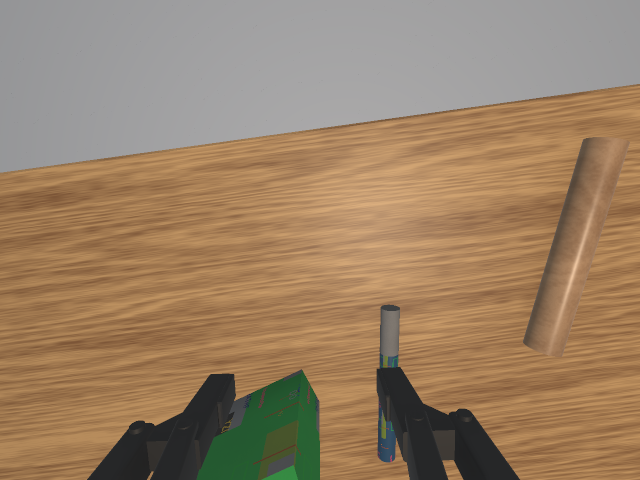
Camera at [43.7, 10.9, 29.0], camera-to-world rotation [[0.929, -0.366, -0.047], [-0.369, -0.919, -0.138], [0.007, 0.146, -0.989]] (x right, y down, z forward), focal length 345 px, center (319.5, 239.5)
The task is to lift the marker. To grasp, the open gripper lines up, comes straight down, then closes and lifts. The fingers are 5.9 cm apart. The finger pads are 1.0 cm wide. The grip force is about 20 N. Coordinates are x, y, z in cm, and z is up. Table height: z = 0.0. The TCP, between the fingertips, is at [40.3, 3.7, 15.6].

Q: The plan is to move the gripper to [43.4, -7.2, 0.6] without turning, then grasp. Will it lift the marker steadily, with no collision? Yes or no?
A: Yes

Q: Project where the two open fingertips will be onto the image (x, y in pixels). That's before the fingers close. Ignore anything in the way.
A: [356, 384] and [423, 381]

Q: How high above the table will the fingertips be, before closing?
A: 0.6 cm

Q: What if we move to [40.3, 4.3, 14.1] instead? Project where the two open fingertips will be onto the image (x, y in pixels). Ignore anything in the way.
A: [237, 356] and [366, 351]

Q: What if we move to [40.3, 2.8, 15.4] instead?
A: [245, 402] and [383, 396]
